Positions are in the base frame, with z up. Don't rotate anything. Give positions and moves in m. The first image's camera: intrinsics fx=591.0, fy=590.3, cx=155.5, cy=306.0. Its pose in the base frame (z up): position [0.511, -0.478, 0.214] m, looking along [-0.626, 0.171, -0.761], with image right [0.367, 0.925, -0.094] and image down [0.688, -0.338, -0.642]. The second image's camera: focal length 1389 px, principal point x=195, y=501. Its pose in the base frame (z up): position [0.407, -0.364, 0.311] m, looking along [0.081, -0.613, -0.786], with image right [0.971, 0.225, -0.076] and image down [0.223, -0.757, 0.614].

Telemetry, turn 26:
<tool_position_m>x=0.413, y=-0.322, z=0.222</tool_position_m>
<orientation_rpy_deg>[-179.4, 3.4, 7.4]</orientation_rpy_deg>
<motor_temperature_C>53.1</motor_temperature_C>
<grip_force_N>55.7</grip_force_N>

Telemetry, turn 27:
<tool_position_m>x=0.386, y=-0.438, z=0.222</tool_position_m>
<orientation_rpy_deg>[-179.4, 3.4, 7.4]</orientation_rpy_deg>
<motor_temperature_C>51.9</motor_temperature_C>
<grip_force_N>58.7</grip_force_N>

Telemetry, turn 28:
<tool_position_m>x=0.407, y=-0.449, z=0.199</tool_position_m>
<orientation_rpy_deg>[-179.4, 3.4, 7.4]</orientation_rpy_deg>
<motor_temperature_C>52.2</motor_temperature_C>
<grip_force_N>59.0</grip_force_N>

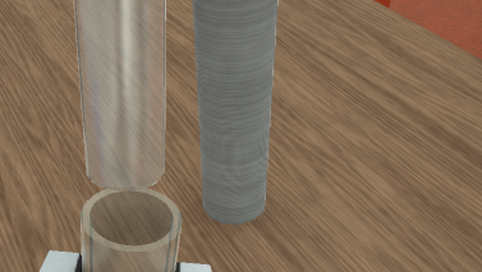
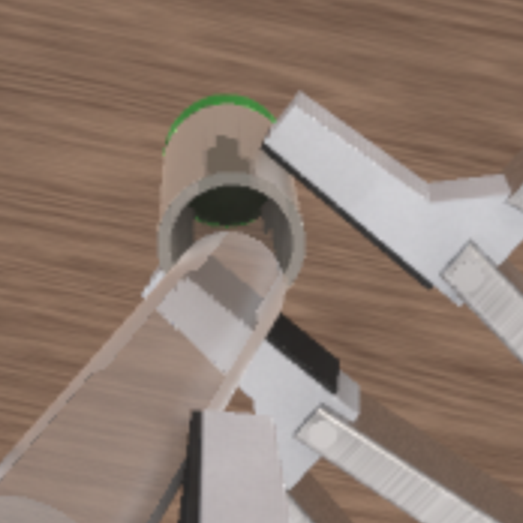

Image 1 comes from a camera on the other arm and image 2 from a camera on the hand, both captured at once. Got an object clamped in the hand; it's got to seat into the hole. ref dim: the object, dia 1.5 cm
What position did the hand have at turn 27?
x=0.386, y=-0.438, z=0.222
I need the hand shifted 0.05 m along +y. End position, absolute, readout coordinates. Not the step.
x=0.407, y=-0.399, z=0.199
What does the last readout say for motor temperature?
52.2 C
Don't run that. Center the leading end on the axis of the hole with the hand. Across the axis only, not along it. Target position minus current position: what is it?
x=0.000, y=0.002, z=0.000
